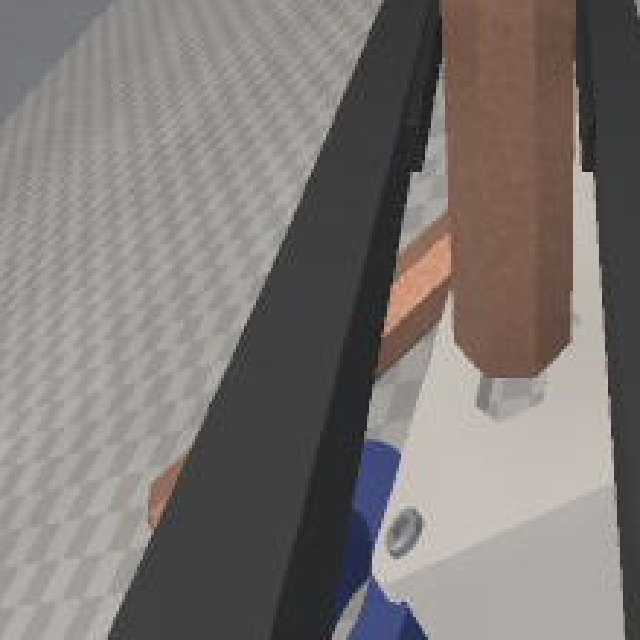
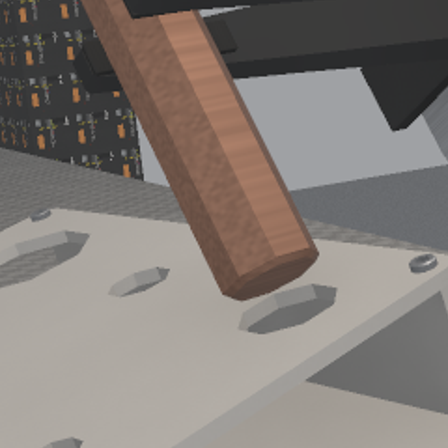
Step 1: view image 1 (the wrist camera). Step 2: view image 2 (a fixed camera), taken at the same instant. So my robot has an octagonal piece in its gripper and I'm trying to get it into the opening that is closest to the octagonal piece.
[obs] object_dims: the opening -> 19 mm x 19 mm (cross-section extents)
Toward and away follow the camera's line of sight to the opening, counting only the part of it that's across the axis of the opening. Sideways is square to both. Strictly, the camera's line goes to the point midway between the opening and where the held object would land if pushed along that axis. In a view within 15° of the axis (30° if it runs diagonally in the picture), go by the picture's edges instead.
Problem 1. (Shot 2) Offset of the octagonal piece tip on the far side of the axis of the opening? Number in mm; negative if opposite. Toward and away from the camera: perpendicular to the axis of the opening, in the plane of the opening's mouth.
1
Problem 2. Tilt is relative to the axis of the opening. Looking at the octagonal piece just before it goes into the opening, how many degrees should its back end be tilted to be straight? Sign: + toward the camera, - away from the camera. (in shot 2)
+33°
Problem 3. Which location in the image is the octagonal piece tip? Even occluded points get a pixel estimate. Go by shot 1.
[513, 323]
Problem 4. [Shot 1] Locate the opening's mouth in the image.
[528, 359]
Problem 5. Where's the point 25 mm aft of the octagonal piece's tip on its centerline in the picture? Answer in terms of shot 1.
[512, 198]
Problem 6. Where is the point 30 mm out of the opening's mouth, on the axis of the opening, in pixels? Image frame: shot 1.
[434, 200]
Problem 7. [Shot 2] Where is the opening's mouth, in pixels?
[287, 308]
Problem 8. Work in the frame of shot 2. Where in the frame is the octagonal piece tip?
[274, 279]
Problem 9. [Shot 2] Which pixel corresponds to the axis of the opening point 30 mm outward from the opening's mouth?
[236, 162]
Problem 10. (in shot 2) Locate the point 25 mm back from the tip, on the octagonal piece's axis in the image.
[218, 165]
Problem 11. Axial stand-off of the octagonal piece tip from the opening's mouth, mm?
6 mm
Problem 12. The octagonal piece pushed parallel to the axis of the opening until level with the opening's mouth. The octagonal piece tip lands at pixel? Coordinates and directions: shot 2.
[284, 308]
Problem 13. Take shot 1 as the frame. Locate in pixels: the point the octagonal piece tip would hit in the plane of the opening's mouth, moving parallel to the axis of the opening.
[533, 356]
